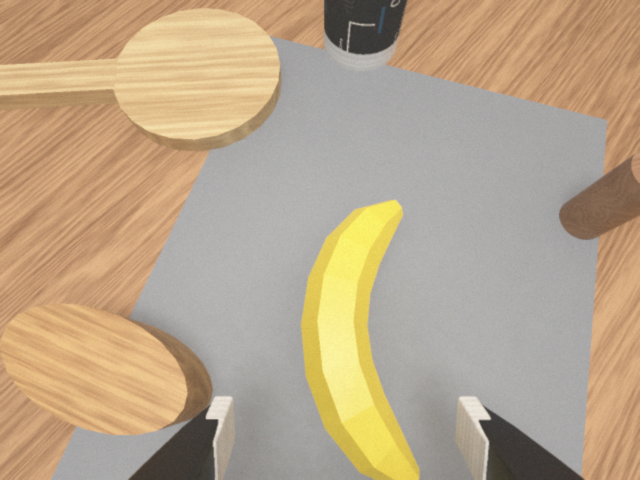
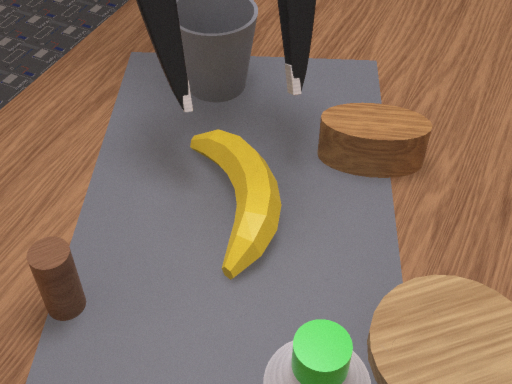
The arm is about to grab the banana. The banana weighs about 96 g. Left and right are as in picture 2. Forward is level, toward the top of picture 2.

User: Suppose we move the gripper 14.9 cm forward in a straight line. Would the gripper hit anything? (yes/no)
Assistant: yes
